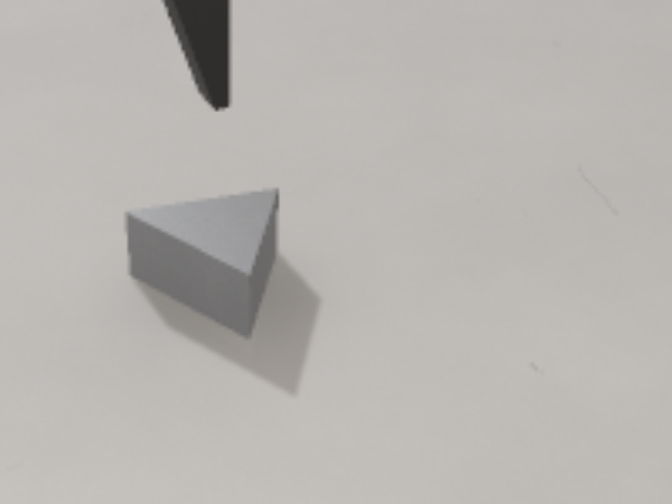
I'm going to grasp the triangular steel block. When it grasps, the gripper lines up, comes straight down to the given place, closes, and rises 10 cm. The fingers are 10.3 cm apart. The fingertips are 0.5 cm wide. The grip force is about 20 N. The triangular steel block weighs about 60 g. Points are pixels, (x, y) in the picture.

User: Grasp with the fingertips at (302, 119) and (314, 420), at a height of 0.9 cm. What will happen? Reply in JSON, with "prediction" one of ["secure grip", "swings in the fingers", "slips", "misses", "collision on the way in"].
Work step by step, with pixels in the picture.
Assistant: Way in: clear.
Between the pads: nothing. They close 0.4 cm to the side of it.
Answer: {"prediction": "misses"}
